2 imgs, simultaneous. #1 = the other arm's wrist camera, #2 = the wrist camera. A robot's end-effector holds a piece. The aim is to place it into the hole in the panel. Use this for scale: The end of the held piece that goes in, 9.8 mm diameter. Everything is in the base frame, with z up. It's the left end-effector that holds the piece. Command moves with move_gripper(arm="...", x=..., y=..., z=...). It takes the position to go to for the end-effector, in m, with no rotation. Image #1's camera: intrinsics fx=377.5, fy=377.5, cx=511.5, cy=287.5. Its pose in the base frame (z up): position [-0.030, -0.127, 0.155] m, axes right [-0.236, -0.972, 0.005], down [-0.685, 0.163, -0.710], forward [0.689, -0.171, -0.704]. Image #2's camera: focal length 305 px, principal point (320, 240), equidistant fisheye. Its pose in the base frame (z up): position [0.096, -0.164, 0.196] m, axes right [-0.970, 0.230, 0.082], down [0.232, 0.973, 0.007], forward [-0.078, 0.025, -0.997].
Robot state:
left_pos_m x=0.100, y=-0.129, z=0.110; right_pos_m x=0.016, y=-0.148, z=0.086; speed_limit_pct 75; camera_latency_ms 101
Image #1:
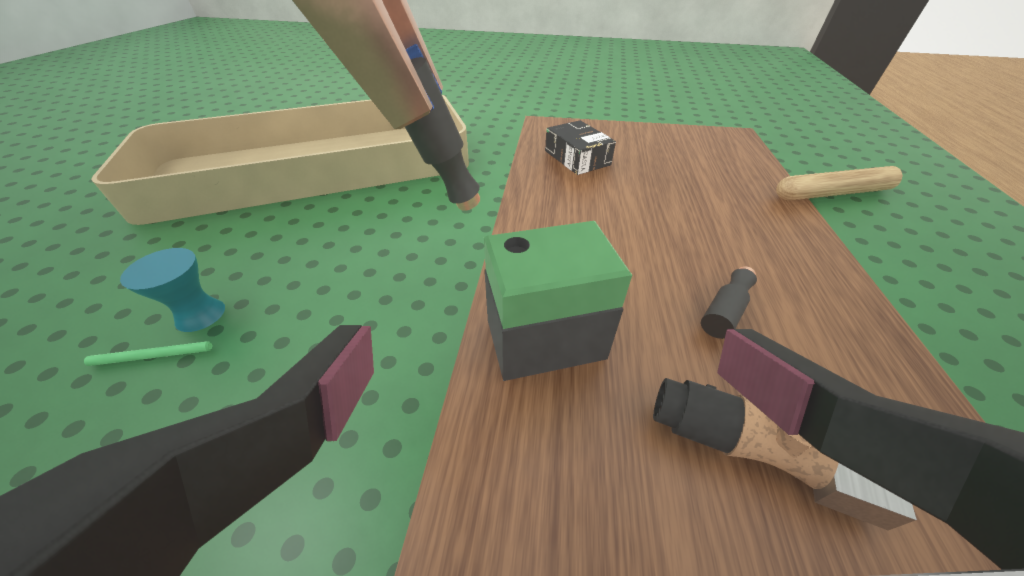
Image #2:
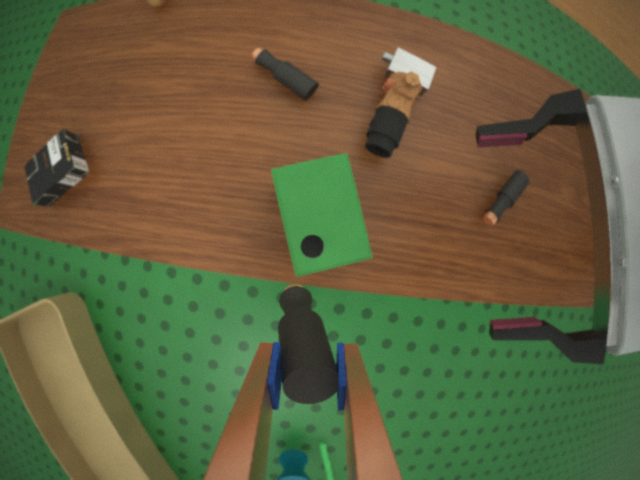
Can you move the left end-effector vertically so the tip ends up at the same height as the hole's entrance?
move_gripper(arm="left", x=0.100, y=-0.129, z=0.095)
